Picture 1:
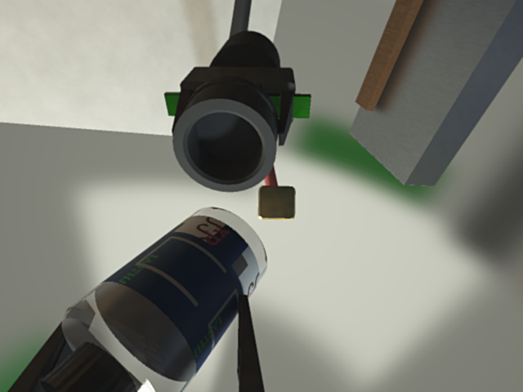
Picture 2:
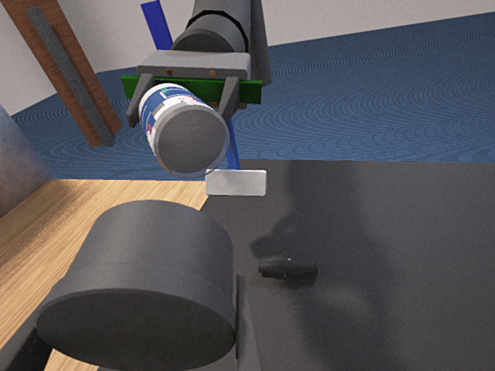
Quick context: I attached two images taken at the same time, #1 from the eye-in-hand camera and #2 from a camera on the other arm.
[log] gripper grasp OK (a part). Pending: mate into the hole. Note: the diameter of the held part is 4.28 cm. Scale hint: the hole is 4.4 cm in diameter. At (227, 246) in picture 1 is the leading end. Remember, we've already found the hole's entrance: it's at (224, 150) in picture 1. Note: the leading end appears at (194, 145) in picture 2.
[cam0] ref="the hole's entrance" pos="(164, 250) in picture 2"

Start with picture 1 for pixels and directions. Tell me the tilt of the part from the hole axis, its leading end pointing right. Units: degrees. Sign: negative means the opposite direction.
26
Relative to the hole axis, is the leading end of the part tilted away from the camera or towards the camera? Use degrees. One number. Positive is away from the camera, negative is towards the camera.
1
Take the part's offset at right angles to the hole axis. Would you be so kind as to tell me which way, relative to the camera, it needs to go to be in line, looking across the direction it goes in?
Toward the camera
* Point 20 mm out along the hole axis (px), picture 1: (219, 169)
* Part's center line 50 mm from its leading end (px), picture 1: (145, 331)
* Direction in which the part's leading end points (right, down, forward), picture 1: [0.45, -0.45, 0.78]
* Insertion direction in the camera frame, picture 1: [0.04, -0.62, 0.78]
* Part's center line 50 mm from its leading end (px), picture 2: (174, 119)
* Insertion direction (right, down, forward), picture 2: [0.02, 0.65, -0.76]
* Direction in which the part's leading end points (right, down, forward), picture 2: [0.43, 0.48, -0.76]
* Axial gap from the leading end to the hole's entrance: 57 mm
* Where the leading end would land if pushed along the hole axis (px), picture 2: (176, 220)
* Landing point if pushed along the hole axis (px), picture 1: (240, 177)
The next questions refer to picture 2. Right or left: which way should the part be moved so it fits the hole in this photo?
left
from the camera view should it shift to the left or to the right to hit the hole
to the left
